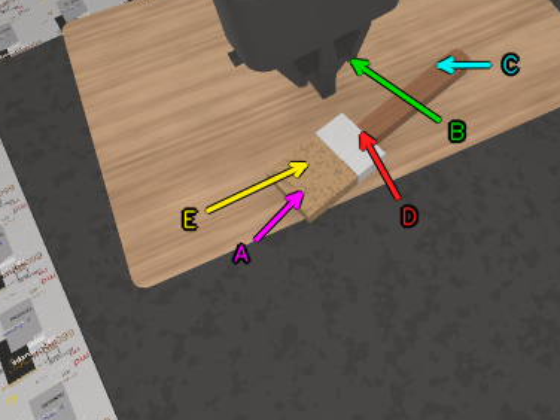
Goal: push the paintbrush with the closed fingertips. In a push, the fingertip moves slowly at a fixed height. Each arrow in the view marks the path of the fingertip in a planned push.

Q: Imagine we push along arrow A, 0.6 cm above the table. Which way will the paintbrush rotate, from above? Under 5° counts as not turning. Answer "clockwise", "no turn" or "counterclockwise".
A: no turn
